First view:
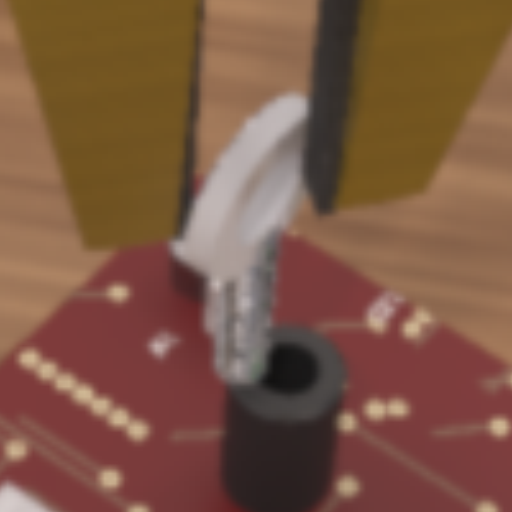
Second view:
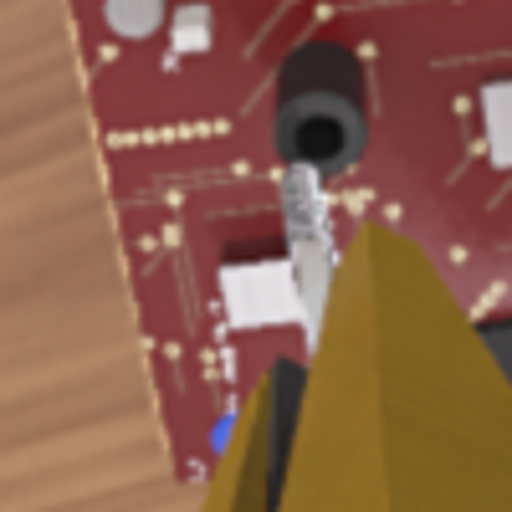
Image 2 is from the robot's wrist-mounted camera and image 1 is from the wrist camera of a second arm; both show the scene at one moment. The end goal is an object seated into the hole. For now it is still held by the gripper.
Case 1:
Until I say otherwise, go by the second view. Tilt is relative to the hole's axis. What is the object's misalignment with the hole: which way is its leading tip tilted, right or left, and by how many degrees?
Left, 5 degrees
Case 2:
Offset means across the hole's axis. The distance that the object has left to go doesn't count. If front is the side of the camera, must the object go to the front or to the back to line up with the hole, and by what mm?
To the front, 4 mm.
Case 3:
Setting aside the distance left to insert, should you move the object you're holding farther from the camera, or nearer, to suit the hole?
Nearer
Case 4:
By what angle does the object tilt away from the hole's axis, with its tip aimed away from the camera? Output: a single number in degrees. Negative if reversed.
-5
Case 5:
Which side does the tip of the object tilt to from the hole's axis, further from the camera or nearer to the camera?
Nearer
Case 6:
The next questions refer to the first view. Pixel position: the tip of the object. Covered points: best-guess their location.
(239, 362)
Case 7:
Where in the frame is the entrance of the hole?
(287, 368)
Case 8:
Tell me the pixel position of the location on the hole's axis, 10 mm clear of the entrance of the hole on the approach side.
(296, 287)
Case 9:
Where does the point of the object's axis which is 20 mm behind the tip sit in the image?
(254, 216)
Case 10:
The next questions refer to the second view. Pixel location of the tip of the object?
(301, 178)
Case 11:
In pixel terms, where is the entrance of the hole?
(320, 137)
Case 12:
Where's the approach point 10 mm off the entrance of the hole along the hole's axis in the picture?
(320, 183)
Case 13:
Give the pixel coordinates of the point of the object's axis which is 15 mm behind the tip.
(313, 263)
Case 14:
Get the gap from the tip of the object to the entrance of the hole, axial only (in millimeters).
2
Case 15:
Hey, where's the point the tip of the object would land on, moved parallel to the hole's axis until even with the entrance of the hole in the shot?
(301, 169)
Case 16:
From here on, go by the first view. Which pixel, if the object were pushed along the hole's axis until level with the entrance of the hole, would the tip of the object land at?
(238, 379)
